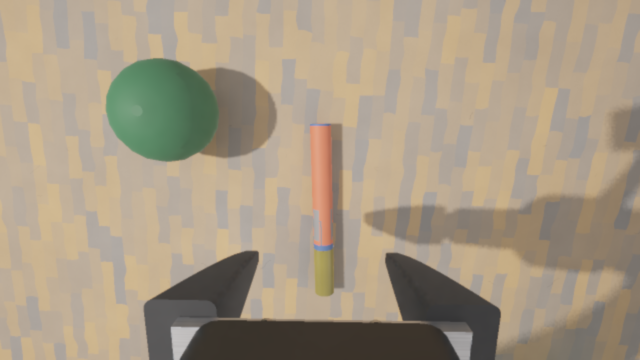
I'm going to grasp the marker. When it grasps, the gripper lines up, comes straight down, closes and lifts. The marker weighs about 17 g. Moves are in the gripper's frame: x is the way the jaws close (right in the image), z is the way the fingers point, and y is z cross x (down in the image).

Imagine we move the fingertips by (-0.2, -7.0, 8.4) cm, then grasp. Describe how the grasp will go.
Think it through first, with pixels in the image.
Open fingertips: (276, 123) and (366, 124)
Their height above the table: 0.6 cm
Way in: clear.
The fingers overlap it by 1.0 cm from their tips.
Width at the pads: 1.5 cm
Once gripped, the pads press on it head-on.
Weight: about 17 g
Center of mass: (322, 212), 7.0 cm horizontally from the middle of where it's gripped
The pads can hold that.
Answer: It's held firmly, and lifts cleanly.
